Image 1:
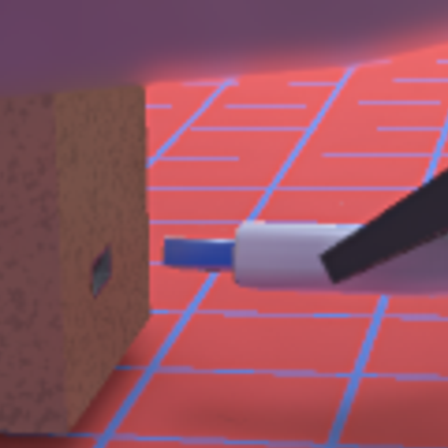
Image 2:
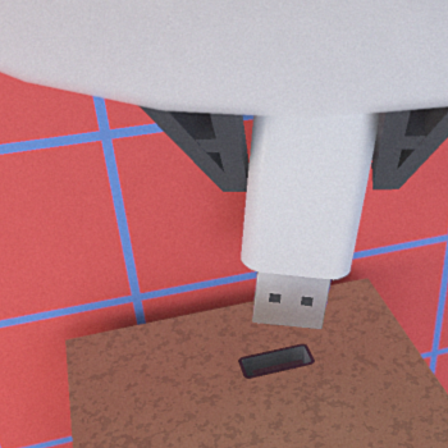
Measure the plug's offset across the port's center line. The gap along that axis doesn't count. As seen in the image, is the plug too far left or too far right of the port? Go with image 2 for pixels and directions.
Too far right
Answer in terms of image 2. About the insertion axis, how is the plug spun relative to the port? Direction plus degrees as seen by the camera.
CW 18°
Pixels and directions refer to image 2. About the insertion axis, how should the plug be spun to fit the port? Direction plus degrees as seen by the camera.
CCW 18°
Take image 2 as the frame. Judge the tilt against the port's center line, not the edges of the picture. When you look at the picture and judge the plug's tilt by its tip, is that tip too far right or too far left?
The tip is too far left.
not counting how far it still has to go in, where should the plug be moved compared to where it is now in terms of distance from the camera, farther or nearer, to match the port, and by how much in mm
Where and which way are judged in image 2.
farther, 2.7 mm
